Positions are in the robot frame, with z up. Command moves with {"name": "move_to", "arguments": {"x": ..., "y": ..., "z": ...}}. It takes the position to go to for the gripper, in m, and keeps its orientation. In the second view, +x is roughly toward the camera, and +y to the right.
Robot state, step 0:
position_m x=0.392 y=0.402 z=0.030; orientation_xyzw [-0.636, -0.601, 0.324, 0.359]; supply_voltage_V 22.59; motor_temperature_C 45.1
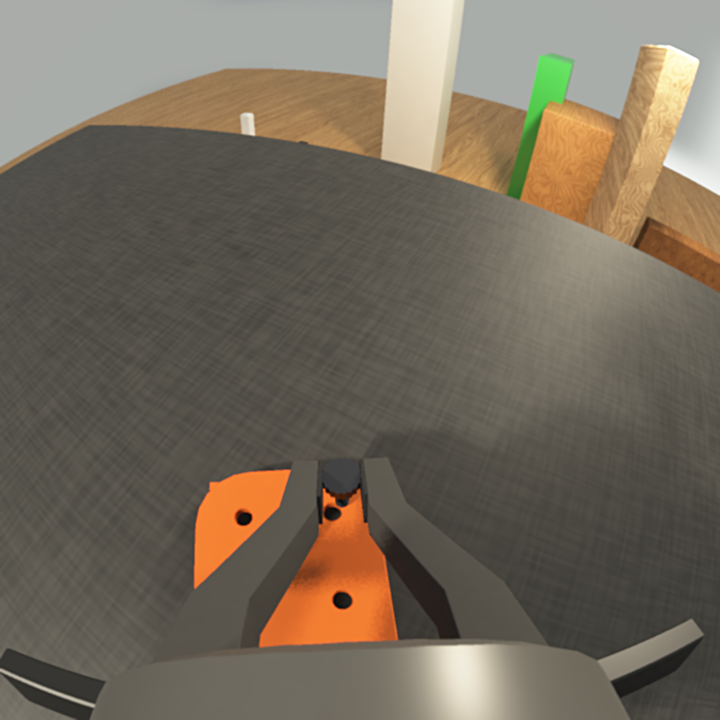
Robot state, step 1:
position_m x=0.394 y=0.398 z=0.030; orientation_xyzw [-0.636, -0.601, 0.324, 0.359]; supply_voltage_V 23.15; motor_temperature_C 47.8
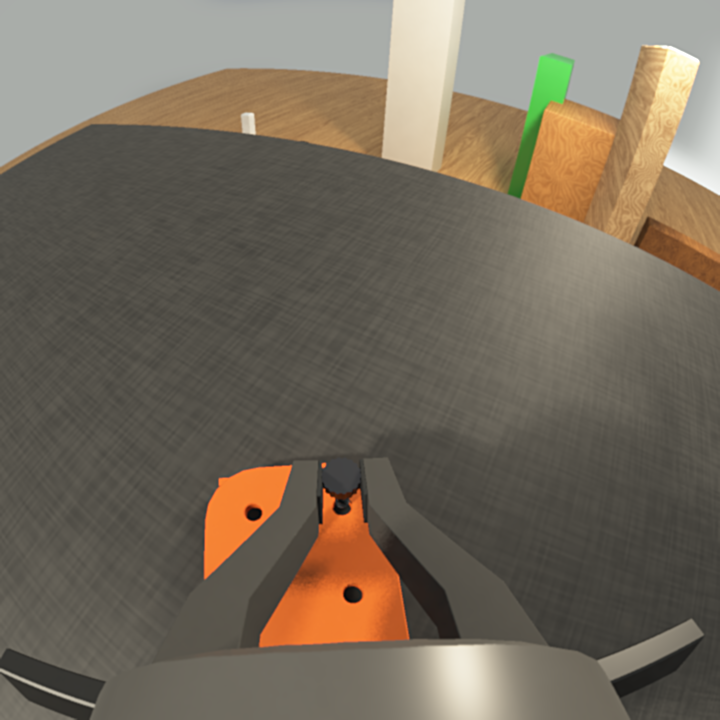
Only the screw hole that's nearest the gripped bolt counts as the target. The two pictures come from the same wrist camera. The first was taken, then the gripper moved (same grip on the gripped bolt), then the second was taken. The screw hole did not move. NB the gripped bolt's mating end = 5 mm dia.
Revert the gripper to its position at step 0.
{"name": "move_to", "arguments": {"x": 0.392, "y": 0.402, "z": 0.030}}
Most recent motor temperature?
47.8 C
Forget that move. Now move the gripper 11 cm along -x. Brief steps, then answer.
Now at x=0.394 y=0.398 z=0.030
Move by x=-0.110 y=0.000 z=0.000
x: 0.394 - 0.110 = 0.284
y: 0.398 + 0.000 = 0.398
z: 0.030 + 0.000 = 0.030
Final answer: {"name": "move_to", "arguments": {"x": 0.284, "y": 0.398, "z": 0.030}}
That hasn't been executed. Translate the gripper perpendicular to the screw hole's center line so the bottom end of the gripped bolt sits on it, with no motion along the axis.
{"name": "move_to", "arguments": {"x": 0.395, "y": 0.398, "z": 0.030}}
